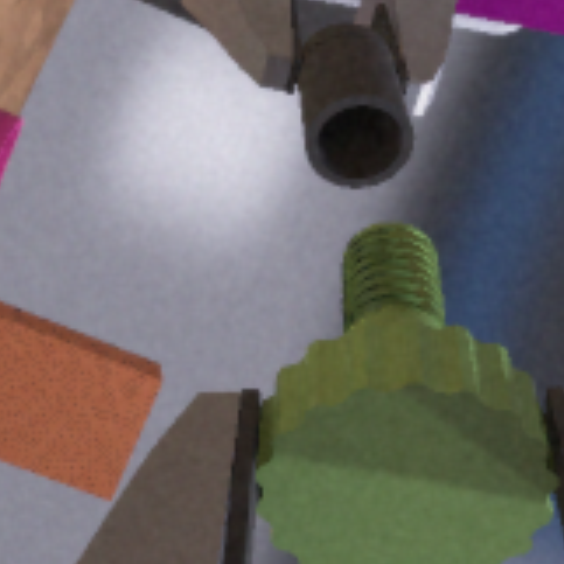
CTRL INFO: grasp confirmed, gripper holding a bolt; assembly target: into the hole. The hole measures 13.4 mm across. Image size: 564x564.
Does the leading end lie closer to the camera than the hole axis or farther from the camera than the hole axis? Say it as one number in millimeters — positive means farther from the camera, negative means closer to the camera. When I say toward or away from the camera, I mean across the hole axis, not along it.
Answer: -2.9
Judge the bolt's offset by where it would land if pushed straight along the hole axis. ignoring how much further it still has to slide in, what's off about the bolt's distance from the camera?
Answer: it's too close
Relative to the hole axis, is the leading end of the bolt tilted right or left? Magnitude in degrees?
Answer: 5° right
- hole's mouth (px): (359, 143)
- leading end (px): (389, 257)
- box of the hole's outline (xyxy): [316, 105, 402, 179]
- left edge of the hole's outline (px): (317, 152)
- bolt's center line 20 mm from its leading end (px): (398, 382)
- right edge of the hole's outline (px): (402, 134)
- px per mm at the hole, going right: 6.5
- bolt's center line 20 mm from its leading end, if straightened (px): (415, 380)
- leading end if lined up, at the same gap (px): (387, 276)
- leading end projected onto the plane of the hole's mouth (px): (361, 126)
